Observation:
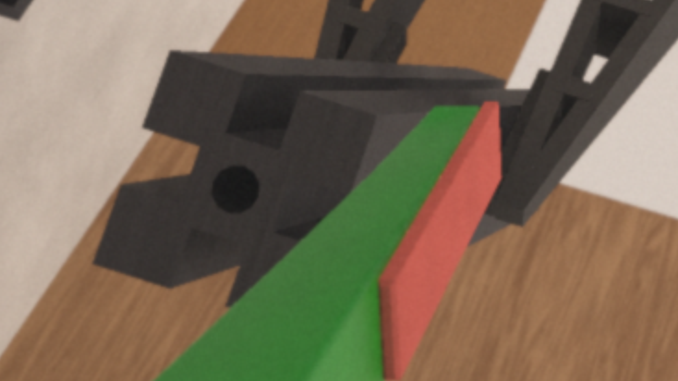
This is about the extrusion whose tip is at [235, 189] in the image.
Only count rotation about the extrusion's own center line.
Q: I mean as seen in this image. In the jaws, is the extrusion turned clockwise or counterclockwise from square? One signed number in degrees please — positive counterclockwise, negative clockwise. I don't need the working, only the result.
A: 0.0
